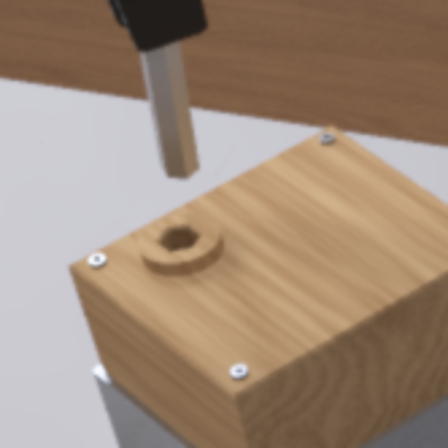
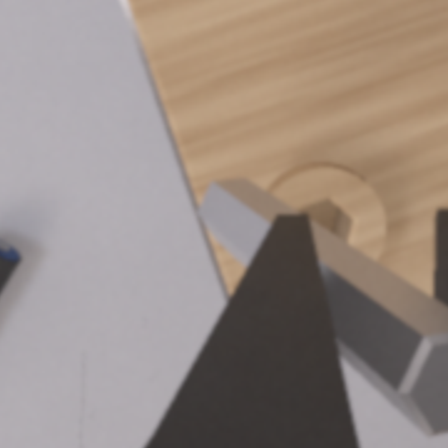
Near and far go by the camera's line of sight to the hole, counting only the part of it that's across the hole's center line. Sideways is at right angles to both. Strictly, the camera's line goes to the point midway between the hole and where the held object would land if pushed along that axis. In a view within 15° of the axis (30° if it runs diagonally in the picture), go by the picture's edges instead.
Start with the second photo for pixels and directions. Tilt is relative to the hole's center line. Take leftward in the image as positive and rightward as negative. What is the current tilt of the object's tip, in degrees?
10.0°
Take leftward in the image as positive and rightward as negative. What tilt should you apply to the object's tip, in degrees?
-10.0°
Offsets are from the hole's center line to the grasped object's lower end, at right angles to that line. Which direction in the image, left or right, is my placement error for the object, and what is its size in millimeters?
Left, 10.7 mm
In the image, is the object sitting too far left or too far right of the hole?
Left
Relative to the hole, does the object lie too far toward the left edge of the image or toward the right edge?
It lies too far toward the left edge.
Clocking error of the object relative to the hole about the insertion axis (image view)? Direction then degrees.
CW 15.5 deg
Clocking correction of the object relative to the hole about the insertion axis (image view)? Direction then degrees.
CCW 15.5 deg
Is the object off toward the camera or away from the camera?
toward the camera
